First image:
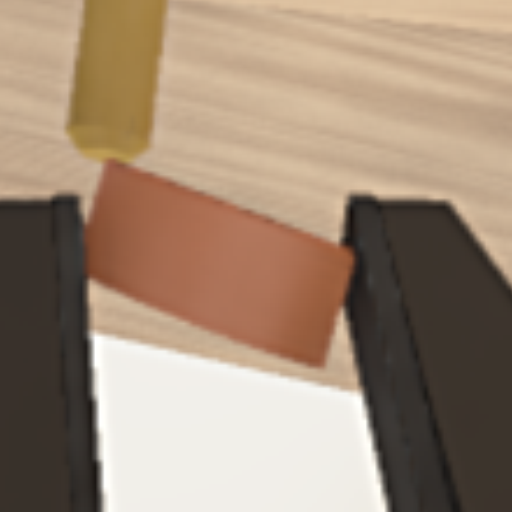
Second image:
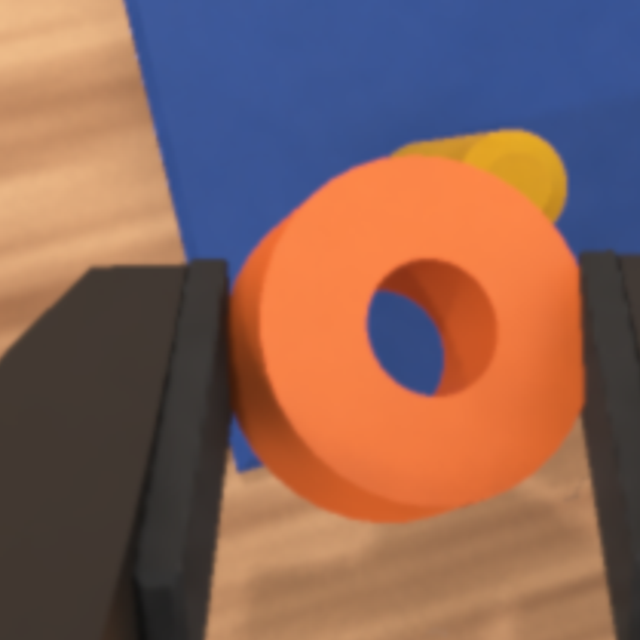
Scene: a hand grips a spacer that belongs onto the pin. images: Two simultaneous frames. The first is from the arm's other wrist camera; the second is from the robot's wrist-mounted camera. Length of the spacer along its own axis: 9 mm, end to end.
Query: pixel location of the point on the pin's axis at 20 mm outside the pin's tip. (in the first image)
(71, 414)
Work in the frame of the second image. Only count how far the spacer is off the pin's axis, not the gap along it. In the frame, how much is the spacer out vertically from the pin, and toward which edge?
10 mm, toward the bottom edge
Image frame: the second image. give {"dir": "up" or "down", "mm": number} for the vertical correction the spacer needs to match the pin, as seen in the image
{"dir": "up", "mm": 10}
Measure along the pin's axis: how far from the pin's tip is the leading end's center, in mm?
4 mm
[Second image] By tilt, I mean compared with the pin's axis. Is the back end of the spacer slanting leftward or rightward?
It slants rightward.
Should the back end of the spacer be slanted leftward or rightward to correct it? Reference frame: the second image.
It should be slanted leftward.
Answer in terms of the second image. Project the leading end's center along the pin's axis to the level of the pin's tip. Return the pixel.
(371, 349)
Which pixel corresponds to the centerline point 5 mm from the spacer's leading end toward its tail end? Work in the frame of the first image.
(210, 267)
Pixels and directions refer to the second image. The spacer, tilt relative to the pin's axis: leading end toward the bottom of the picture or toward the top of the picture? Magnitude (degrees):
down, 15 degrees
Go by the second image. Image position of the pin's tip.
(517, 186)
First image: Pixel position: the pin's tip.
(105, 156)
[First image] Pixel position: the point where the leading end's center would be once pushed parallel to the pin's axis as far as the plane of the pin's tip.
(234, 147)
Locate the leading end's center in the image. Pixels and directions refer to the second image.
(382, 355)
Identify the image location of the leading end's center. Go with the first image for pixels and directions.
(229, 202)
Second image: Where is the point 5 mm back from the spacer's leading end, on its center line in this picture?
(410, 339)
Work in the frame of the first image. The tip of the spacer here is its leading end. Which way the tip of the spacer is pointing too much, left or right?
It points too much to the right.
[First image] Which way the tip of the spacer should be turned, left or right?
It should be turned to the left.
